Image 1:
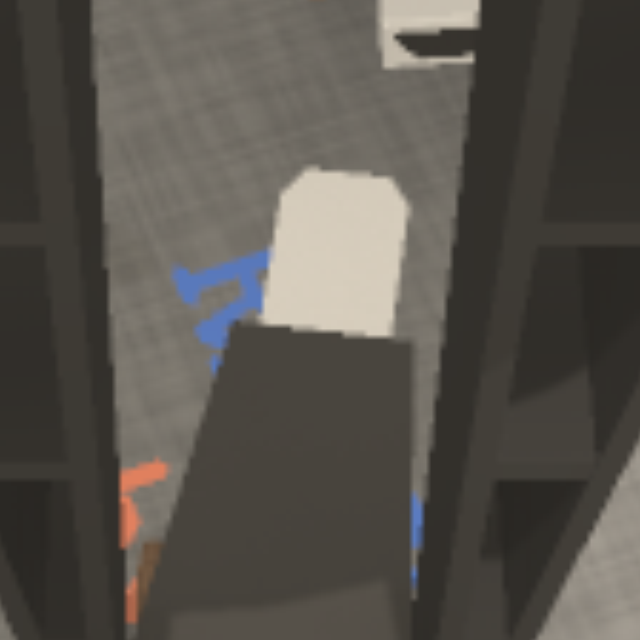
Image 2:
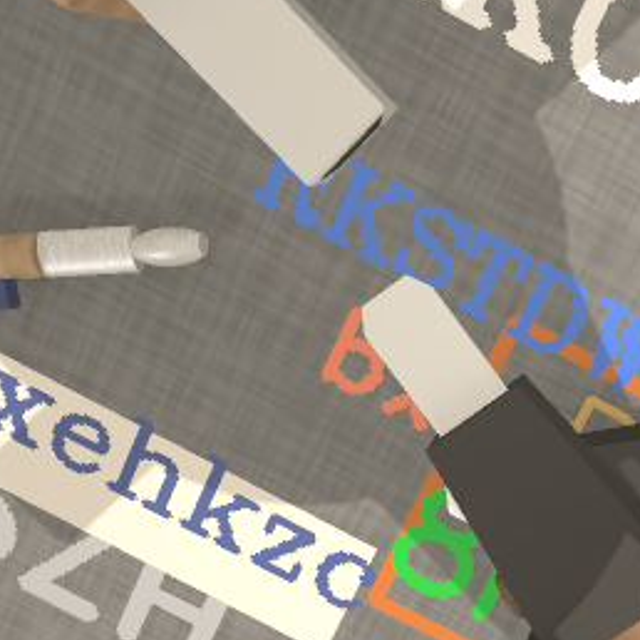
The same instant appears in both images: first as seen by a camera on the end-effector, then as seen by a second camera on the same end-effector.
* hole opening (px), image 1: (459, 42)
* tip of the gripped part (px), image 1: (348, 180)
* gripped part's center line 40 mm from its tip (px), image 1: (290, 565)
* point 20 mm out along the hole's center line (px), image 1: (469, 213)
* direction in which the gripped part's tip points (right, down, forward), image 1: [0.14, -0.88, 0.45]
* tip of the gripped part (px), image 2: (384, 290)
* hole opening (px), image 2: (354, 148)
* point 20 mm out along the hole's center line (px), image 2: (465, 263)
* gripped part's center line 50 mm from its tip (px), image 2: (606, 585)
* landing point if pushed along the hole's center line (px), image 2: (301, 204)
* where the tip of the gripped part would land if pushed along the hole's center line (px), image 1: (345, 52)

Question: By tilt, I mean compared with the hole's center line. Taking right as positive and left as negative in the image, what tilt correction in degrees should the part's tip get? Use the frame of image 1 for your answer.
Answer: -8°

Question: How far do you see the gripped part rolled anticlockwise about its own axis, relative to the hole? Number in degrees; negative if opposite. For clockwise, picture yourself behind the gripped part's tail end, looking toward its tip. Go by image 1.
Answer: -6

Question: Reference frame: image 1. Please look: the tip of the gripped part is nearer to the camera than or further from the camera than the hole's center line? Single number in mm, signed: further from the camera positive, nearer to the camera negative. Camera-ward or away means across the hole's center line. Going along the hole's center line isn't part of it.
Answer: 0.3

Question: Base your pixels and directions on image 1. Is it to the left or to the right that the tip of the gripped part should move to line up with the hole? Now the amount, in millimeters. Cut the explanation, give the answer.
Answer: right, 10.4 mm

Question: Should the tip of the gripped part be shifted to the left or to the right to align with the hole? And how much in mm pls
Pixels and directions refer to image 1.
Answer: right, 10.4 mm

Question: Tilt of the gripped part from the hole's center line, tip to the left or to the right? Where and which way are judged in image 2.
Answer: right

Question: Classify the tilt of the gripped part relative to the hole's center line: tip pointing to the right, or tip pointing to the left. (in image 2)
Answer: right
